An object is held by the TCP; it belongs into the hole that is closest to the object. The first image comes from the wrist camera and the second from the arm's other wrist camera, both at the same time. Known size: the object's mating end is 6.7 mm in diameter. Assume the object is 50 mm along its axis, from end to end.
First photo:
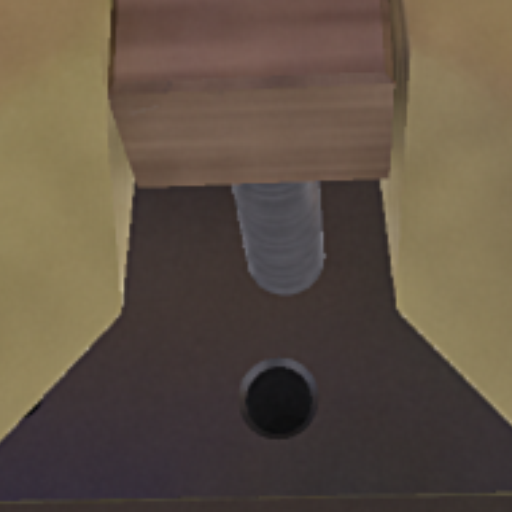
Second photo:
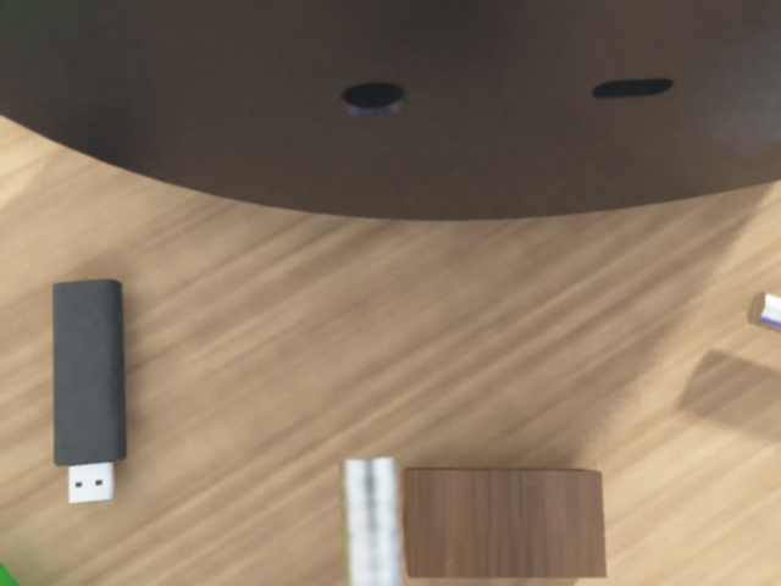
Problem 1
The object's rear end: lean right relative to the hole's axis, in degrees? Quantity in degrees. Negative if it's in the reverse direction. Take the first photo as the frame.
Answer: 1
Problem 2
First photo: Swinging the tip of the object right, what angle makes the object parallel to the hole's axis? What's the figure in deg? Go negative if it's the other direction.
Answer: 1
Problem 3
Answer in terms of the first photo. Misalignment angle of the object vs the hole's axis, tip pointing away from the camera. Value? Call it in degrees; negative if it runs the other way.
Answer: 1
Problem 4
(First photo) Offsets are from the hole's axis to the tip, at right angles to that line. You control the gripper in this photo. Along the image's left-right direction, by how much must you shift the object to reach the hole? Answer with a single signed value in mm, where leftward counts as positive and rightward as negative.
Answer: +3.3 mm
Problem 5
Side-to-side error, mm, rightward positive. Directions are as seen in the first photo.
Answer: 3.3 mm
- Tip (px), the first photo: [285, 257]
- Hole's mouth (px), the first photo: [278, 398]
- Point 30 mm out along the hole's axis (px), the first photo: [258, 312]
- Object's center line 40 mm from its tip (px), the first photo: [258, 41]
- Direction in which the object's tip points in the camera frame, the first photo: [0.05, 0.53, 0.85]
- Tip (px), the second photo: [368, 458]
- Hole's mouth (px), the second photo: [373, 100]
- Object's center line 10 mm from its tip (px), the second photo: [373, 554]
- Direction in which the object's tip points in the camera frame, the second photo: [-0.06, -0.98, 0.20]
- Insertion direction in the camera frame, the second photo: [-0.07, -0.98, 0.19]
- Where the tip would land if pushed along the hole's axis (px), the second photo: [347, 105]
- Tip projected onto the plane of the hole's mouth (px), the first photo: [307, 388]
